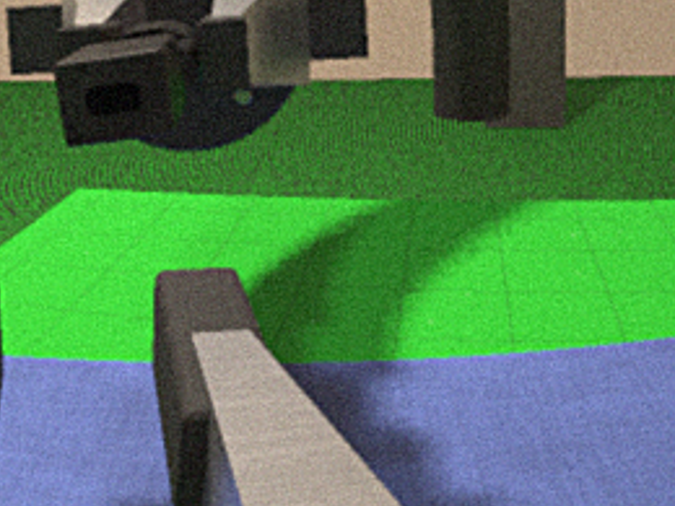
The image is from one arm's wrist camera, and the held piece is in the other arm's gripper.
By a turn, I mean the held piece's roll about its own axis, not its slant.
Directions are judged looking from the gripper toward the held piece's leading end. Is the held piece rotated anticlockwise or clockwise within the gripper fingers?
Clockwise
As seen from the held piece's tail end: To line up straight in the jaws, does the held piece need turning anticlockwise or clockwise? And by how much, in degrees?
Anticlockwise, 5°
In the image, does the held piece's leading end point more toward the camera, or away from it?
Toward
